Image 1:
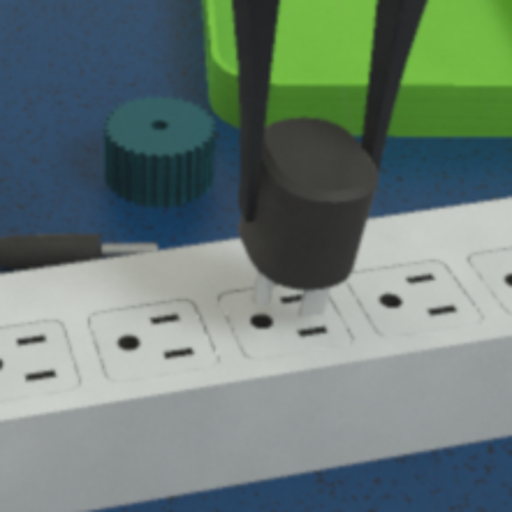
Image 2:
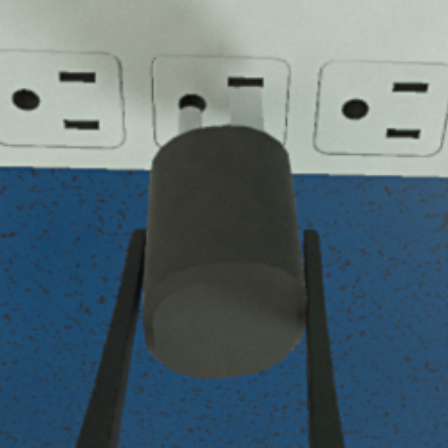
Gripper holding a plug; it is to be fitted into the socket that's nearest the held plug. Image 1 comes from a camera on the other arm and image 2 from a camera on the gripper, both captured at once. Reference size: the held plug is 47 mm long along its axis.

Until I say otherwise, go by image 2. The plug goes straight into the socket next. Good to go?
Not yet. Tilt the plug's back end 5.2° to the left and 4.9° toward the viewer, pivoting on its tip. Move the plug 2.2 mm away from the viewer. Then guide it straight in.
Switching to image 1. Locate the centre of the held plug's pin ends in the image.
(282,298)
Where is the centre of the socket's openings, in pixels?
(284,317)
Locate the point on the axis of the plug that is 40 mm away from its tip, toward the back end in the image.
(312,175)
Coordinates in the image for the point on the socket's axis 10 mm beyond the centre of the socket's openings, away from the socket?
(286,287)
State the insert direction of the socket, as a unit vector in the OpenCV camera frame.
[0.03, 0.84, 0.54]
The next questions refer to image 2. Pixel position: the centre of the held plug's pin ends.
(219,112)
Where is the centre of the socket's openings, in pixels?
(220,105)
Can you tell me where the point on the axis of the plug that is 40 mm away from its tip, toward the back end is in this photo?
(224,292)
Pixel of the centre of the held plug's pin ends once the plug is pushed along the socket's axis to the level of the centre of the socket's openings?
(220,97)
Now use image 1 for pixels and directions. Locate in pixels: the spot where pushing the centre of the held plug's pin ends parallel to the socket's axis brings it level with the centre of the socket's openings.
(281,312)
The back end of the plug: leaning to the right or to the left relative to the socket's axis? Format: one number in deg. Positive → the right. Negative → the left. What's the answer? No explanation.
6.5
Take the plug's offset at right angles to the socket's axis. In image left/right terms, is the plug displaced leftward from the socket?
Yes
